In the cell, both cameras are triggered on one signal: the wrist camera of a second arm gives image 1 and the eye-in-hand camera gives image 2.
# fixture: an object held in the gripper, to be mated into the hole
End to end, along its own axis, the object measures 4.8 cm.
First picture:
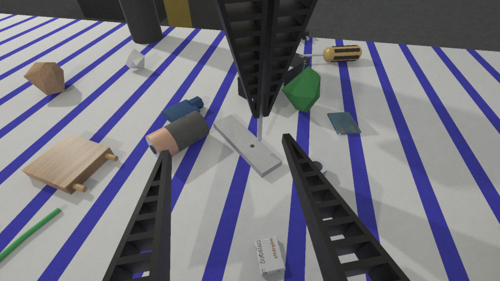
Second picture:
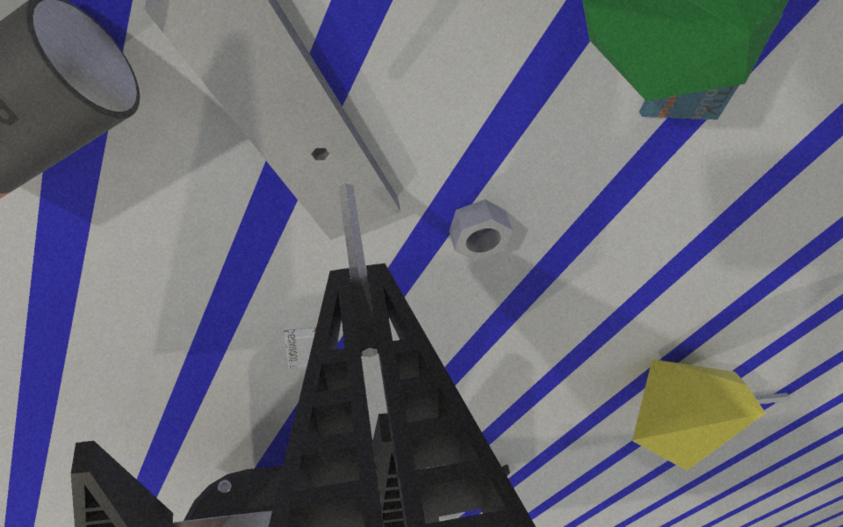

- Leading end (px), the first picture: (259, 140)
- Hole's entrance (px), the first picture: (252, 145)
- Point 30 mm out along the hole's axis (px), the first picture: (252, 120)
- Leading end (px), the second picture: (346, 188)
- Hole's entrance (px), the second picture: (320, 154)
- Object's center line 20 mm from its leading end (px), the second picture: (354, 249)
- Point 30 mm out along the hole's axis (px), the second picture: (330, 243)
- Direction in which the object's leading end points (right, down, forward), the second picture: [-0.17, -0.76, 0.63]
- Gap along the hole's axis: 9.3 mm
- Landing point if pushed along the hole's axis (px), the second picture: (342, 163)
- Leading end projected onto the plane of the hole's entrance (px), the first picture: (258, 147)
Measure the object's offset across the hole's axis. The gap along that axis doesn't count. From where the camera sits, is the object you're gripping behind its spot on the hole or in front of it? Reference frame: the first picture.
In front
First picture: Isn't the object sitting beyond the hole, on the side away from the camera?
No
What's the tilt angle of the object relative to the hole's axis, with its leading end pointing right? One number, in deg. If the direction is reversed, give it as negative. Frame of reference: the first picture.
0
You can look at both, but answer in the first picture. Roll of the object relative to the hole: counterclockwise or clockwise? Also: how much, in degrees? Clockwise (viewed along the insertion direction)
21 degrees clockwise
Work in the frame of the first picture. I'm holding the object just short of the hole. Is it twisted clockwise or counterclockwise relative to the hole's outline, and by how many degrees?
Clockwise, 21 degrees.
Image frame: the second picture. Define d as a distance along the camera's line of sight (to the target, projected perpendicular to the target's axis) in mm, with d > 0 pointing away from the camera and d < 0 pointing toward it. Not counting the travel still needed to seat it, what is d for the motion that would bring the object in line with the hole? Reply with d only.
-3.7
